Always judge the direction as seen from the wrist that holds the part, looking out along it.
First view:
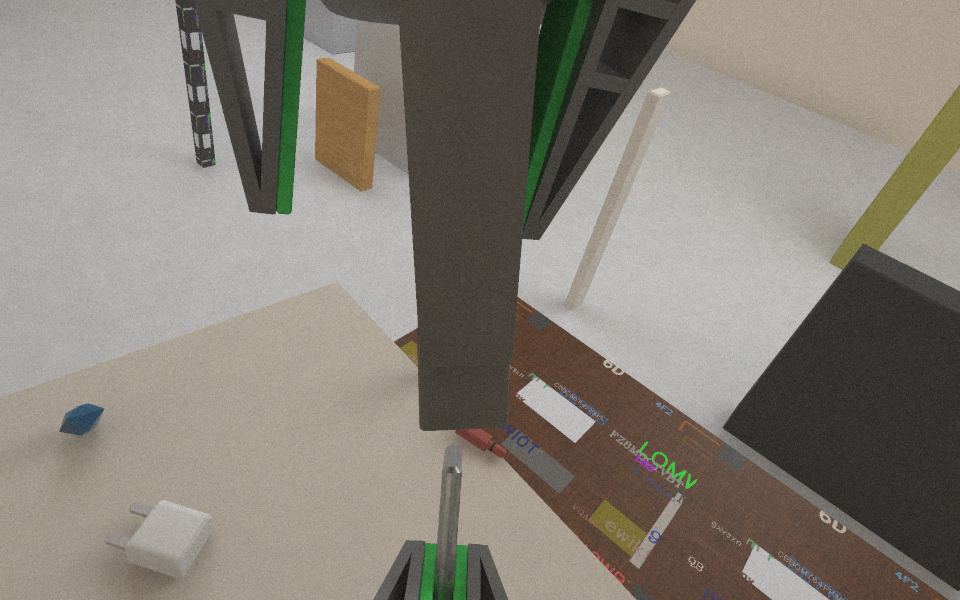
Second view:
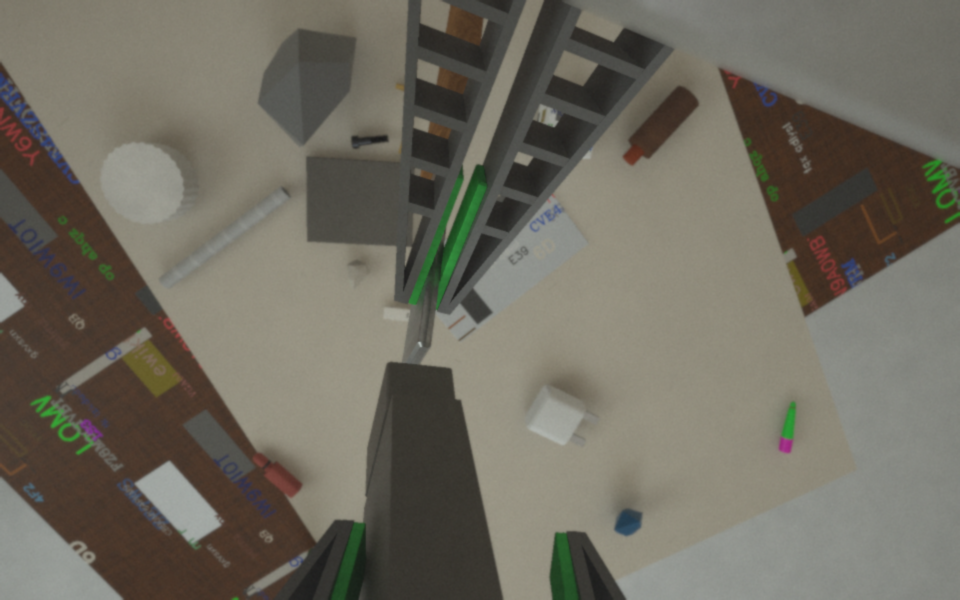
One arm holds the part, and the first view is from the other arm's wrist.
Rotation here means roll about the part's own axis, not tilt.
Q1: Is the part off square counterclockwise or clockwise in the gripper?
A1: Clockwise
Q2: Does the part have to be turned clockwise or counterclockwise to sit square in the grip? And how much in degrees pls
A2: 12° counterclockwise
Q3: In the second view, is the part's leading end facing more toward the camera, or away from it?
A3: Away
